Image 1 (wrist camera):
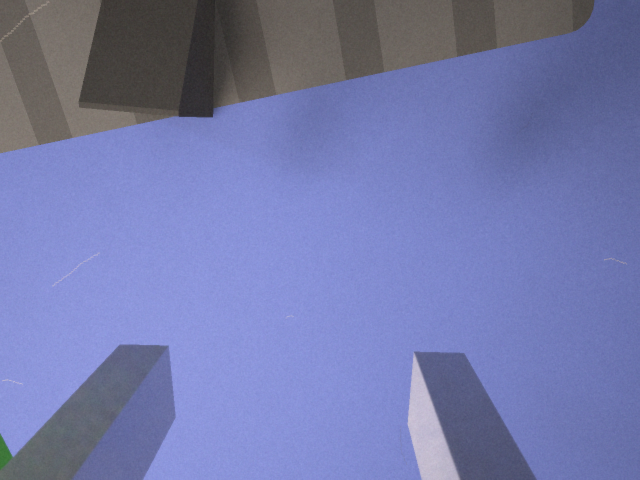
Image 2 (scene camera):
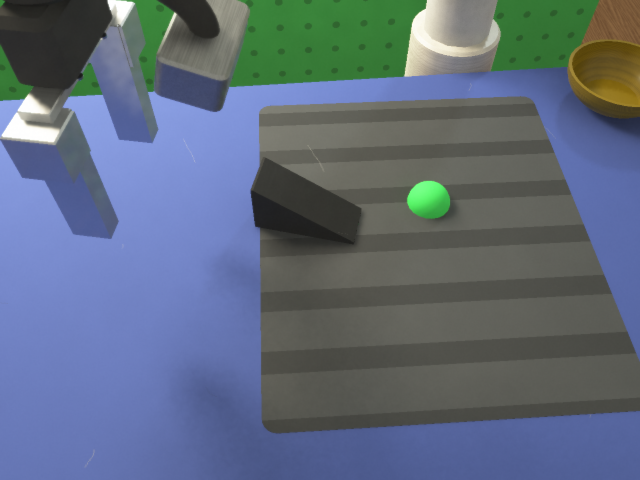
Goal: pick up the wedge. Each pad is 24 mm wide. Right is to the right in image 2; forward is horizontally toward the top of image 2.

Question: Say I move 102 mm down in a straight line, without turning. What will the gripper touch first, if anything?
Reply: The table
